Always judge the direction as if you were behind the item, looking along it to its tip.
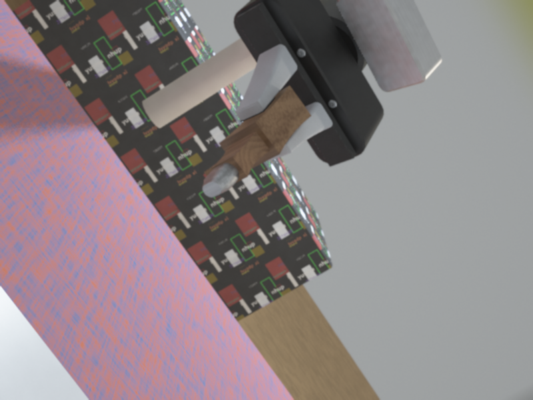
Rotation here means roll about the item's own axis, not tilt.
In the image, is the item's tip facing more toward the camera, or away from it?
toward

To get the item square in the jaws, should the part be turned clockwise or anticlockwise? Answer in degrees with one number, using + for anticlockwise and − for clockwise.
5
